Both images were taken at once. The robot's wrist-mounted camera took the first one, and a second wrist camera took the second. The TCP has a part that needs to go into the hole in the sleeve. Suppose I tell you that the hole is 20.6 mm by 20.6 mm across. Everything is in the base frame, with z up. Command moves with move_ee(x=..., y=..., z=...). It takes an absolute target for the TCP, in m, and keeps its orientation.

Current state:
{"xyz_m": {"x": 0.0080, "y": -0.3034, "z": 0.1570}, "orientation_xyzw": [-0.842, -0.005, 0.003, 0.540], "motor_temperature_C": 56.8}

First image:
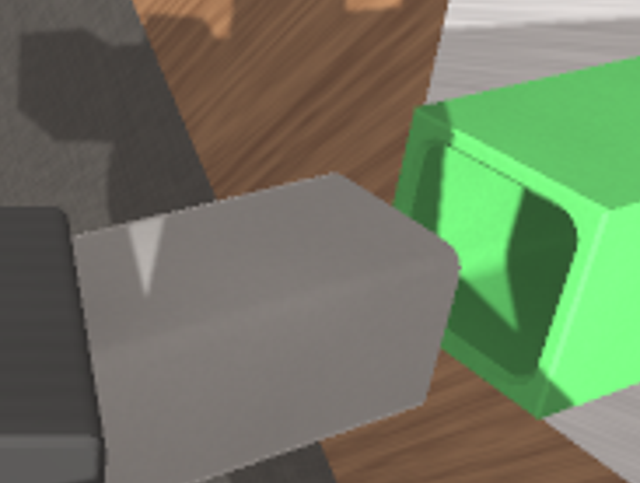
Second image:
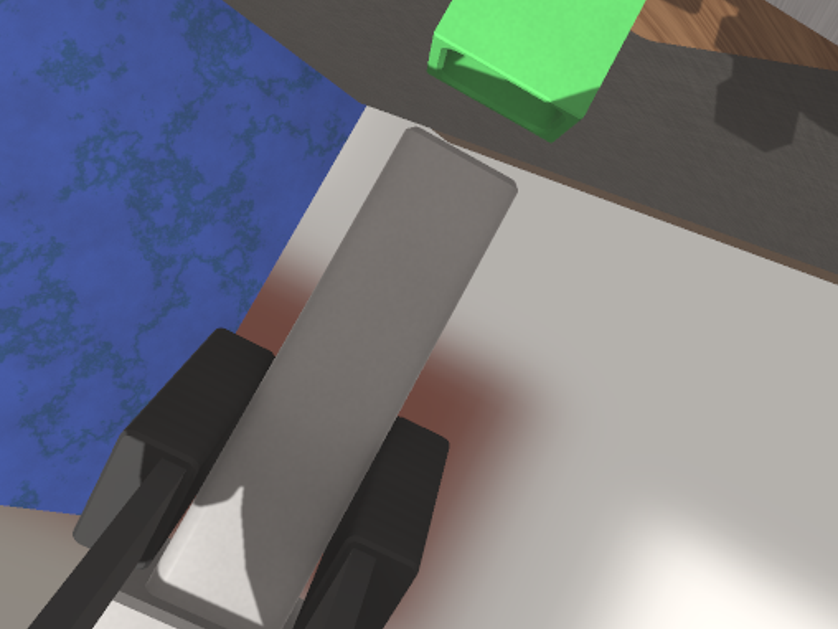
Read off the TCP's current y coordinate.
-0.3034
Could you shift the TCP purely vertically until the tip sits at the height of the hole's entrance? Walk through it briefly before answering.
Now at {"x": 0.0080, "y": -0.3034, "z": 0.1570}
Move by {"x": 0.0000, "y": 0.0000, "z": -0.0125}
x: 0.0080 + 0.0000 = 0.0080
y: -0.3034 + 0.0000 = -0.3034
z: 0.1570 - 0.0125 = 0.1445
=> move_ee(x=0.0080, y=-0.3034, z=0.1445)
